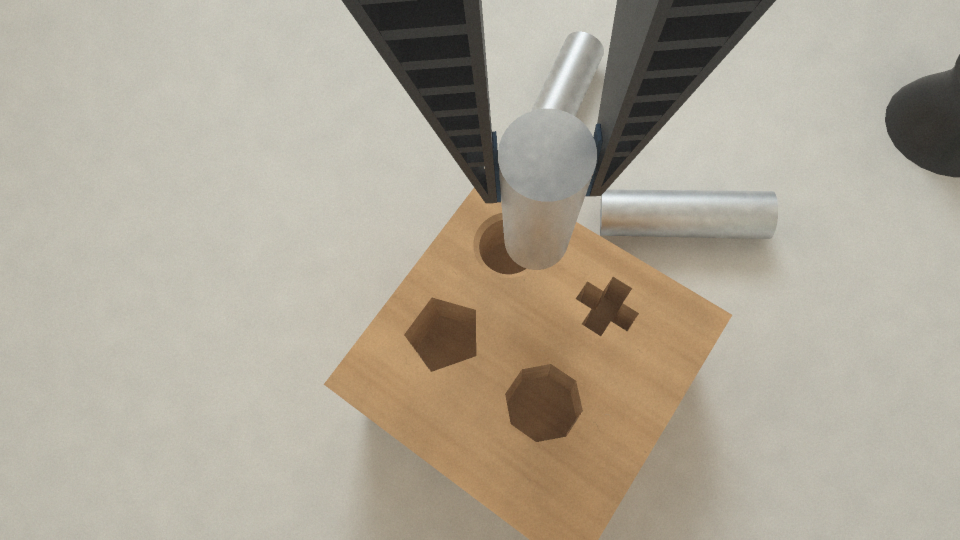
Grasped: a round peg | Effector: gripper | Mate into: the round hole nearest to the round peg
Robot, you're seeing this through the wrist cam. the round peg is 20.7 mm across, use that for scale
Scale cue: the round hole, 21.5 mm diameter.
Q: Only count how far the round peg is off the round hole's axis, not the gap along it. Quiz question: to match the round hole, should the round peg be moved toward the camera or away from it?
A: Away from it
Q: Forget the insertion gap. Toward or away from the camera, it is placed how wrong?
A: Too much toward the camera
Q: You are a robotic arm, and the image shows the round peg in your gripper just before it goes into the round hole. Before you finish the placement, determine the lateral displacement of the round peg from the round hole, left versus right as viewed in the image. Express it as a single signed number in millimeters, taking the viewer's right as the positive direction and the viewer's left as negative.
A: +9 mm
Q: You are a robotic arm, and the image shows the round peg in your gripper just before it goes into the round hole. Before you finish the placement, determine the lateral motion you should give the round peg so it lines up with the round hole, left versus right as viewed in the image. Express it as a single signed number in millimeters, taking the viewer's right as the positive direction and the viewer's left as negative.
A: -9 mm
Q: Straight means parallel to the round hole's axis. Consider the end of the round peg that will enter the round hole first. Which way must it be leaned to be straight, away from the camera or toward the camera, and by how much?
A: Toward the camera, 7.6°
